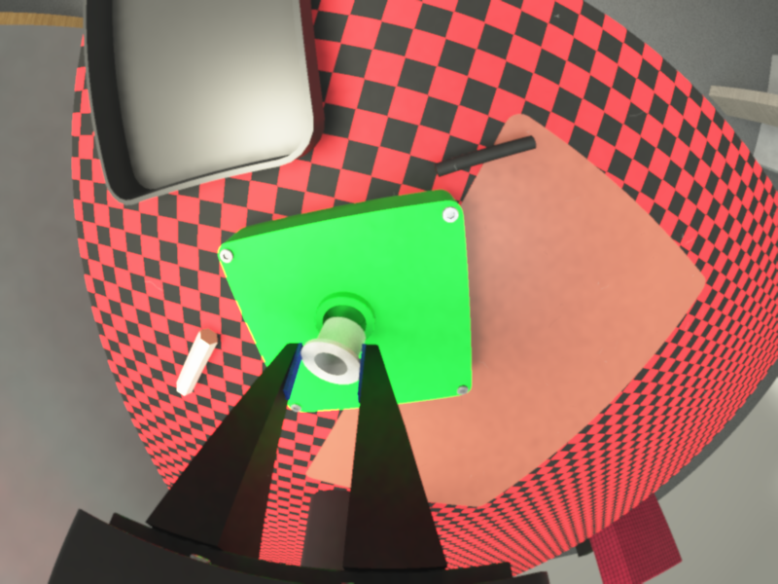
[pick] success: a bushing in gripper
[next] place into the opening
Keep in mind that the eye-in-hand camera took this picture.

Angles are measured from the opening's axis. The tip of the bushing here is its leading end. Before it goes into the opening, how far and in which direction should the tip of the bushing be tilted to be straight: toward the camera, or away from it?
12° away from the camera
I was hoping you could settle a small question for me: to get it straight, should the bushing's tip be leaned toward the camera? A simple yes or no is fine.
No
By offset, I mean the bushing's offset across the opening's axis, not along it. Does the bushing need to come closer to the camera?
Yes.
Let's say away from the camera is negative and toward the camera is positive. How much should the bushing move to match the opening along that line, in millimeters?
+3 mm
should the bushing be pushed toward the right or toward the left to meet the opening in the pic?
toward the left
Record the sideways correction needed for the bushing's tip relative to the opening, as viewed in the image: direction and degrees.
Left, 10°
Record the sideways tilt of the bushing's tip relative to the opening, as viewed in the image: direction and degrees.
Right, 10°
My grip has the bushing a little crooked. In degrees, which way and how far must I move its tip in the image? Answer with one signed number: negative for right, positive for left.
10°
